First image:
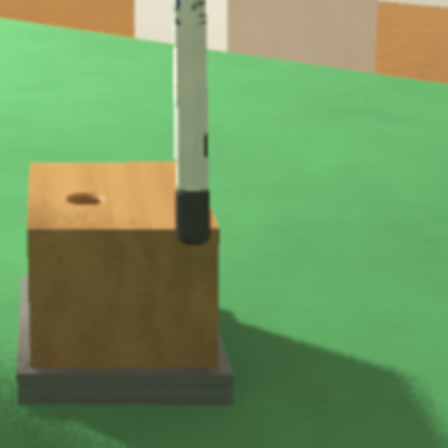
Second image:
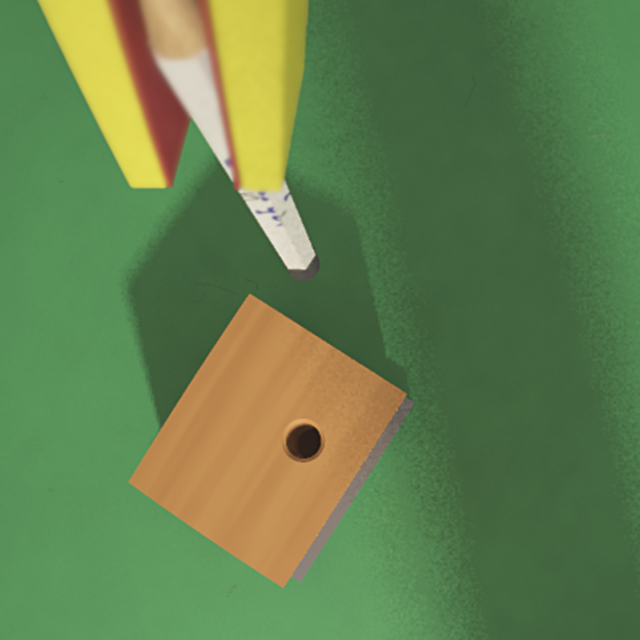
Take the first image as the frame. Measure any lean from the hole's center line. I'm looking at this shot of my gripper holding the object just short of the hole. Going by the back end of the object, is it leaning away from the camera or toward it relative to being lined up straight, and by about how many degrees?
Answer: Away from the camera, 4°
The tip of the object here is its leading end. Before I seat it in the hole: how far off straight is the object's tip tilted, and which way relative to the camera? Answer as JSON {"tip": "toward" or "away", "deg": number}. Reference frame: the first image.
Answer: {"tip": "toward", "deg": 4}
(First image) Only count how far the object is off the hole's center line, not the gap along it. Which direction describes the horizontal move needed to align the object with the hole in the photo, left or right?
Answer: Left
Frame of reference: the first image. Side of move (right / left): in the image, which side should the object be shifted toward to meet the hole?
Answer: Left
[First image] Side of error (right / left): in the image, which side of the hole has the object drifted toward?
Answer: Right
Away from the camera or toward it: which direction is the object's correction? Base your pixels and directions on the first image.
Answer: Away from the camera.
